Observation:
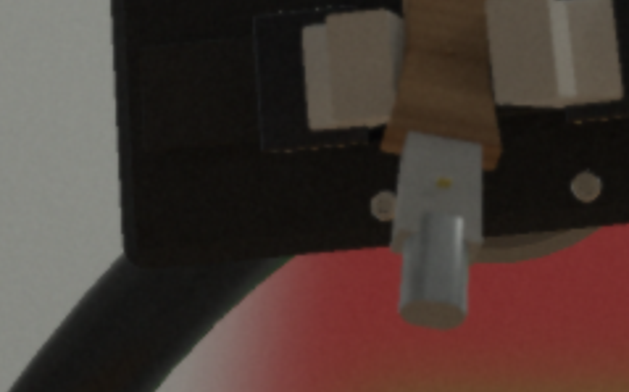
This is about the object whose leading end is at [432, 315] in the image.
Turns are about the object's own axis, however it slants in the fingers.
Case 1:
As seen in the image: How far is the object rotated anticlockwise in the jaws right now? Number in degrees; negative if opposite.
-21
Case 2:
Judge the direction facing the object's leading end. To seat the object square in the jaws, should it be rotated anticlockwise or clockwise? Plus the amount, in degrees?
21° anticlockwise
